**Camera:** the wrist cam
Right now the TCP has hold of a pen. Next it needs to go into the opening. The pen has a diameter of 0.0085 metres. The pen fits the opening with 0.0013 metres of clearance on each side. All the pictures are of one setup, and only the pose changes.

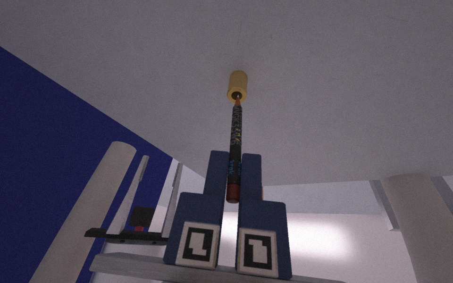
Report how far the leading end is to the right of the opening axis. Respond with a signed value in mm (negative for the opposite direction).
1.3

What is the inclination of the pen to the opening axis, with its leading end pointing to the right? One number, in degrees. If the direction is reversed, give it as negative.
-2

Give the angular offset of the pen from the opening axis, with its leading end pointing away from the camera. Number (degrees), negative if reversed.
3

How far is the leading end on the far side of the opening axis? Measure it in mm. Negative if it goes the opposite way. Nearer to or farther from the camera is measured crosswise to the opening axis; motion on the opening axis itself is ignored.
-2.4

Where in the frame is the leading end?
(238, 95)

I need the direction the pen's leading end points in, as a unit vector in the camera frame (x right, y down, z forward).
[0.07, -0.79, 0.61]

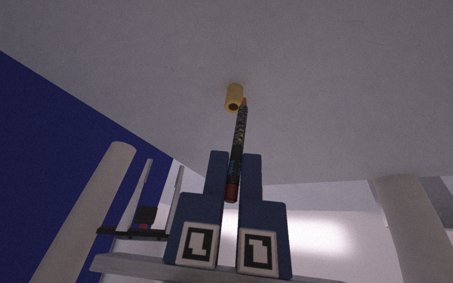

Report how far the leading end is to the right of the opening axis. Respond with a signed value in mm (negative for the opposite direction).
11.0

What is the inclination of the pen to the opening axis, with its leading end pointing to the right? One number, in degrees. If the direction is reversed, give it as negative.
3

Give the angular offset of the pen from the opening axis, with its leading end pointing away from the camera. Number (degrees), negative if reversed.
3

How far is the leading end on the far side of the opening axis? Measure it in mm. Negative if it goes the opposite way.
-20.8

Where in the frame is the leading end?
(245, 95)

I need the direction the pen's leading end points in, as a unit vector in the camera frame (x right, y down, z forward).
[0.15, -0.79, 0.59]

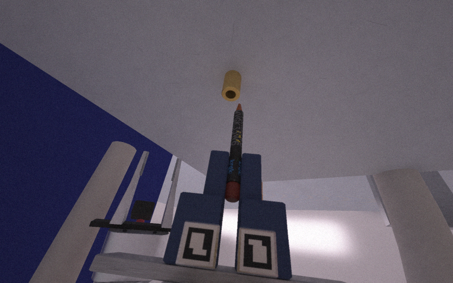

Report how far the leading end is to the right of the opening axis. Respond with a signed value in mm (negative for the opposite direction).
10.1

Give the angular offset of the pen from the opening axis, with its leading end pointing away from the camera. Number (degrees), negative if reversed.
10

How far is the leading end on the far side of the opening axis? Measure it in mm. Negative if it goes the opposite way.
-1.5

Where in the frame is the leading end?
(239, 101)

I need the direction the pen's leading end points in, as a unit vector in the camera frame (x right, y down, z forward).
[0.09, -0.72, 0.69]

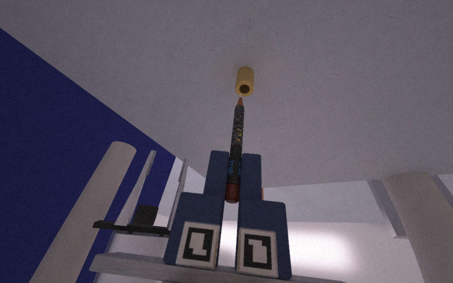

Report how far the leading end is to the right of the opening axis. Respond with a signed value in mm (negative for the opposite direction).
-3.1

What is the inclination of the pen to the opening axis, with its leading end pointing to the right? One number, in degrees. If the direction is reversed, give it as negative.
0

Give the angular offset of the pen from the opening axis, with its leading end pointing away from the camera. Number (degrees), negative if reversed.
0

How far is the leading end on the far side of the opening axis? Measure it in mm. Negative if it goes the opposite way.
-4.3

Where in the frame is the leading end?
(240, 94)

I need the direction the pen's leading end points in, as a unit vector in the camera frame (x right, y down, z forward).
[0.10, -0.79, 0.60]

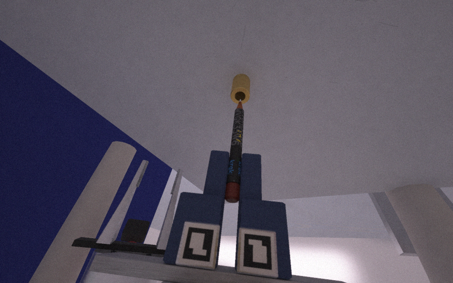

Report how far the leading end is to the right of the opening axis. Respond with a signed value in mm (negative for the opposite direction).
0.7

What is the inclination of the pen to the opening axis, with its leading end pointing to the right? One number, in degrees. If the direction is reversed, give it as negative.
0

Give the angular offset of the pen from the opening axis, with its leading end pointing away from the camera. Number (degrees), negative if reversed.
0

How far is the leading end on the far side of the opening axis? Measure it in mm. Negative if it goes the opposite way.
0.2

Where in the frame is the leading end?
(240, 99)

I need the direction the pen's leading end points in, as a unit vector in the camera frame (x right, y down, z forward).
[0.10, -0.75, 0.66]
